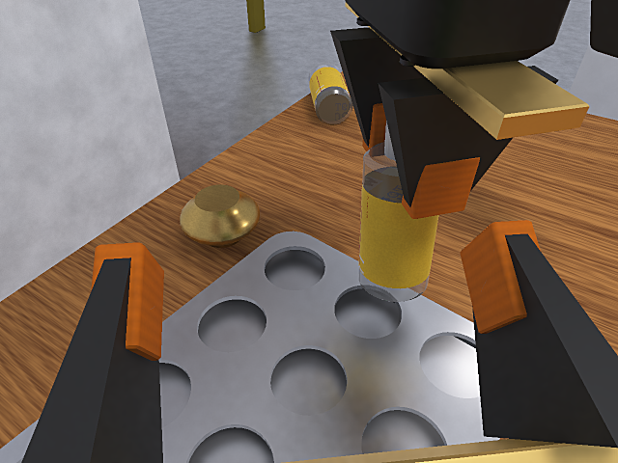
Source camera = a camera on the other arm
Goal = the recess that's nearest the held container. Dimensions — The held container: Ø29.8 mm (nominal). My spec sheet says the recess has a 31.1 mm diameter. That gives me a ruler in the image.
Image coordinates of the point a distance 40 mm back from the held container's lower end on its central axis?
[400, 202]
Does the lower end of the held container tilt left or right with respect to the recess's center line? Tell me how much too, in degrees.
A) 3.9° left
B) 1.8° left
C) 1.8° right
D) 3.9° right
D
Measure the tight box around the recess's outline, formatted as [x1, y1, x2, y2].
[334, 285, 401, 338]
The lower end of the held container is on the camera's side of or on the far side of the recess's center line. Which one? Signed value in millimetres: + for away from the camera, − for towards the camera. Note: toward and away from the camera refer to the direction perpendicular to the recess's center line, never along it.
4.1
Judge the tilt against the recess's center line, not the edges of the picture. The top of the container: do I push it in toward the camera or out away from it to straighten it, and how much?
In toward the camera, 7.1 degrees
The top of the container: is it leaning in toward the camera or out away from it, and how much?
Out away from the camera, 7.1 degrees
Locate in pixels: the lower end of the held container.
[392, 281]
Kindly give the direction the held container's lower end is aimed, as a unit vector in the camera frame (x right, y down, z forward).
[0.03, 0.83, 0.56]
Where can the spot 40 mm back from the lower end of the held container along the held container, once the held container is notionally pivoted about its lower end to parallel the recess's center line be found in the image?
[406, 210]
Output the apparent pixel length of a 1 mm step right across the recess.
2.2
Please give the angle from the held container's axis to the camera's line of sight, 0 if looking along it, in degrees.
50.1°
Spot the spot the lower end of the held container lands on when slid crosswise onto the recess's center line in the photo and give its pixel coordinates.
[371, 284]
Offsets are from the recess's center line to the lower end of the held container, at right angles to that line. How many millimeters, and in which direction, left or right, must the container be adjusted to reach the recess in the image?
8.5 mm, left
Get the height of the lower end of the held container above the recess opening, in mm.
17.7 mm
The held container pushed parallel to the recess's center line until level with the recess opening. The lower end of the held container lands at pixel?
[387, 307]
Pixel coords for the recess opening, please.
[367, 310]
